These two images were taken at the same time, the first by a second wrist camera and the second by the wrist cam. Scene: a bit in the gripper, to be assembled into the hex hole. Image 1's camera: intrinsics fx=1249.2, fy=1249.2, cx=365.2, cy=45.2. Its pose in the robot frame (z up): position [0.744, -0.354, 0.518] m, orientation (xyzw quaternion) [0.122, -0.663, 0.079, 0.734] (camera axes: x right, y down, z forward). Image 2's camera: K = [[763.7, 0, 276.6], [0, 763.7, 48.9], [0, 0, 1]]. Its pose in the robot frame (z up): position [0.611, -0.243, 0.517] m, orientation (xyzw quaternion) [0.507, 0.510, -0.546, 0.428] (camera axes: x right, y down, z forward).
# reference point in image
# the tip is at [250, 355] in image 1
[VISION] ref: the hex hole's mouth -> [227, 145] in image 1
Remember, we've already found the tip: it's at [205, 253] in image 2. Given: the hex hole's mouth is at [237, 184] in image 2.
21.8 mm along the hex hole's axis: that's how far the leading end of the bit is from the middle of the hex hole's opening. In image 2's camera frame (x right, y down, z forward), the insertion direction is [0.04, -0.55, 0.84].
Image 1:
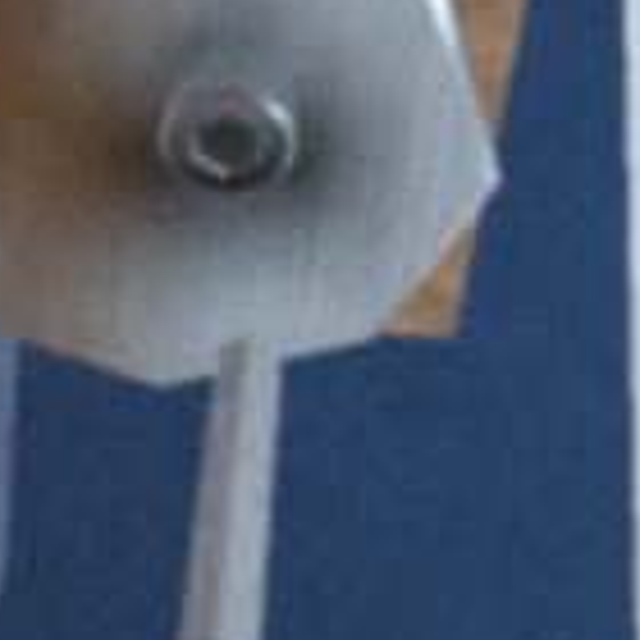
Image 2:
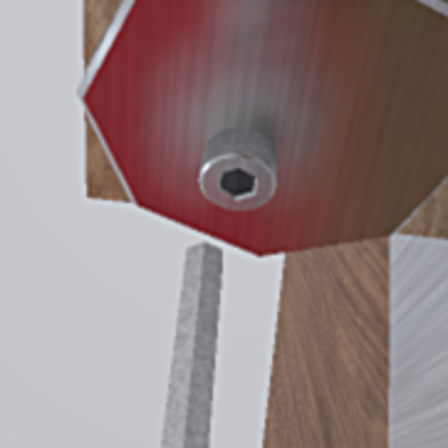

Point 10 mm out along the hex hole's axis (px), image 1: [221, 212]
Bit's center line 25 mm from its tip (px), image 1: [222, 618]
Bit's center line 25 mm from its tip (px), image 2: [188, 414]
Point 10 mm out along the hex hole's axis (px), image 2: [232, 226]
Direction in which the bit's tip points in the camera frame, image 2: [0.00, -0.55, 0.83]
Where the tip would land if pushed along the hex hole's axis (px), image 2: [219, 155]
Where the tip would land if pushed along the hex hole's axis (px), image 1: [259, 194]
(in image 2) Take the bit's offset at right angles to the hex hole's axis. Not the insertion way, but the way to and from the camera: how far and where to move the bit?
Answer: 6.1 mm farther from the camera
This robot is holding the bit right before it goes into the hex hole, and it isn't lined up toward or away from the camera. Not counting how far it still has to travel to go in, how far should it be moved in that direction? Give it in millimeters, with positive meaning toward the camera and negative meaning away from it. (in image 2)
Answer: -6.1 mm
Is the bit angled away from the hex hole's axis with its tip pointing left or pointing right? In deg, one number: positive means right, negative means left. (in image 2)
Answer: -2
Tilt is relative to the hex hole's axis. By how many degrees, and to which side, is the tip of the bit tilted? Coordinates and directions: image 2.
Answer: 2° to the left
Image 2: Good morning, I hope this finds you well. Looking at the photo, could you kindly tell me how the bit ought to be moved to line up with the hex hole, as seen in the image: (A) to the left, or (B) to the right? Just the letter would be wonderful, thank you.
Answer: B
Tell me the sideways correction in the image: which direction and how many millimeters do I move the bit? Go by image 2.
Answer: Right, 3.7 mm
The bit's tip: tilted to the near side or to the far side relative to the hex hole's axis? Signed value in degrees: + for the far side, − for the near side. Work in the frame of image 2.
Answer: 0
